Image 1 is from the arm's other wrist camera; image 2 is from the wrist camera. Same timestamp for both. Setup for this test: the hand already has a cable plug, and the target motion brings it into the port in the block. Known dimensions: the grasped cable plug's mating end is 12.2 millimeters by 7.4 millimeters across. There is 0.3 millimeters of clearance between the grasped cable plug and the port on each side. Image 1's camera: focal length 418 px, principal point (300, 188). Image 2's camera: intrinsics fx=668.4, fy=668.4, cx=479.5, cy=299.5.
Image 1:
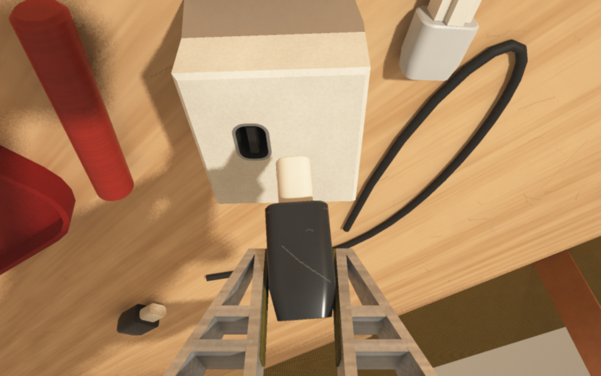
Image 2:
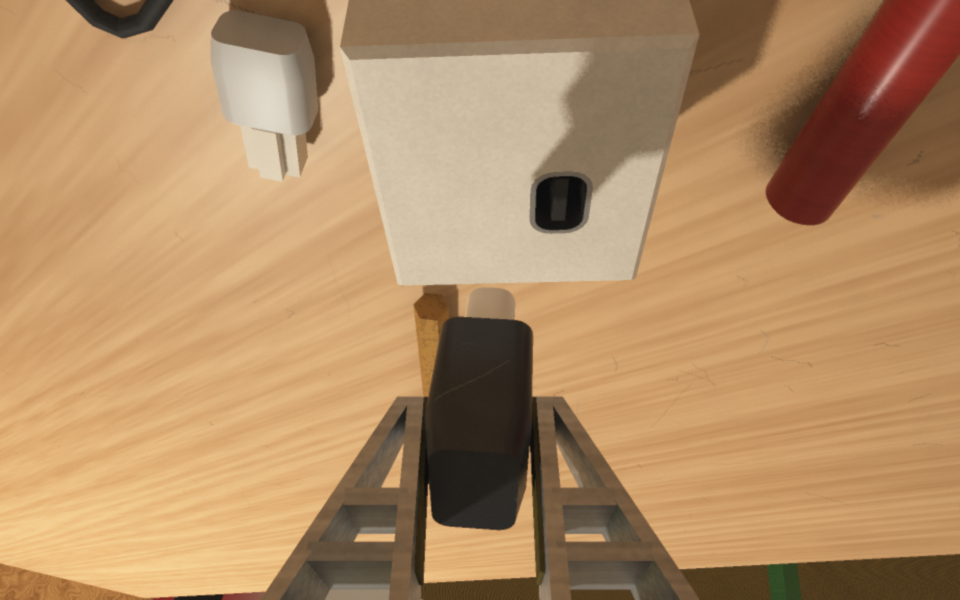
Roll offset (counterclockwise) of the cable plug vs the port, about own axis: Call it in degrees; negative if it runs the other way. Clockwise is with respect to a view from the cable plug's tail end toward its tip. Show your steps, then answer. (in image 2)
Across its tip, its midline runs from (467, 316) to (514, 318)
Matched to the port, that would run from (467, 317) to (514, 318)
So it's rolled about 2° clockwise
Answer: -2
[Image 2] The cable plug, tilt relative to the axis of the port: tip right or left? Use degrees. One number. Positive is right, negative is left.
3
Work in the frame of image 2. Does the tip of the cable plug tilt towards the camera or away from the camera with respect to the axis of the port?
Away
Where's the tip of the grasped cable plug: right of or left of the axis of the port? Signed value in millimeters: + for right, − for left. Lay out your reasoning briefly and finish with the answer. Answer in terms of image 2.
Tip at (491, 317), port at (560, 204)
Gap along the axis ≈ 15.7 mm
Pushed straight in, it lands at (490, 240)
Its miss has a component of 71.8 px left
Scale that way ≈ 6.01 px/mm
Offset = 71.8 / 6.01 = 11.9 mm
Answer: -11.9
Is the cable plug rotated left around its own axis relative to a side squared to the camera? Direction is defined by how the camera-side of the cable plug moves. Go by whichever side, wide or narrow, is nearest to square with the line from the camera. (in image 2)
Yes
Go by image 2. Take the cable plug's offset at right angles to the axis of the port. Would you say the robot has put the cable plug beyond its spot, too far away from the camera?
Yes
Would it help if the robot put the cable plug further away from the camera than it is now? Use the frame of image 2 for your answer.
No
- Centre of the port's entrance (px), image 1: (252, 143)
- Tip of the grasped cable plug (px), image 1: (292, 166)
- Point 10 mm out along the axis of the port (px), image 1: (249, 172)
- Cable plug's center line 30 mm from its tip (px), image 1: (302, 301)
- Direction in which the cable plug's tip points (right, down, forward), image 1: [-0.07, -0.95, 0.31]
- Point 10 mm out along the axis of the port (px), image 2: (564, 253)
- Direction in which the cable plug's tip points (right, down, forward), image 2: [0.07, -0.60, 0.79]
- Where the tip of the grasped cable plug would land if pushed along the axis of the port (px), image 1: (293, 117)
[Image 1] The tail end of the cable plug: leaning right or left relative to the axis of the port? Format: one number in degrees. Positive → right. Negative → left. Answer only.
6
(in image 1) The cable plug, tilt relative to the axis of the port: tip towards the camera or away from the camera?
Towards
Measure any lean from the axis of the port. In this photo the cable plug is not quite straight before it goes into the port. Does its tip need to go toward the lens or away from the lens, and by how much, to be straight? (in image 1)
Away from the lens, 18°
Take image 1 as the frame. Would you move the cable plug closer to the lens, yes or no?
No
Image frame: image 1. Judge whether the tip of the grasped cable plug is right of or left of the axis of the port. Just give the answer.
Right
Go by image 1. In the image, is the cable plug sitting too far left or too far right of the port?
Right
